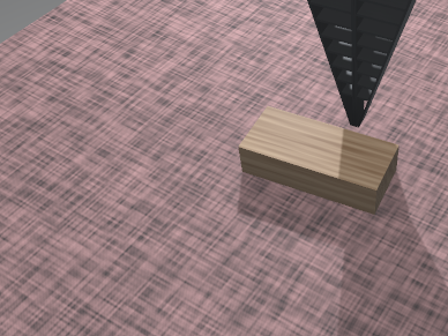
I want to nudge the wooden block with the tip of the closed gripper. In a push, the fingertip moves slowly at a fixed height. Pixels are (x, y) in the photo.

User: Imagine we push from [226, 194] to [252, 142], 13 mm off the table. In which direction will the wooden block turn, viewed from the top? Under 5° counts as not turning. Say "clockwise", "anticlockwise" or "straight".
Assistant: clockwise
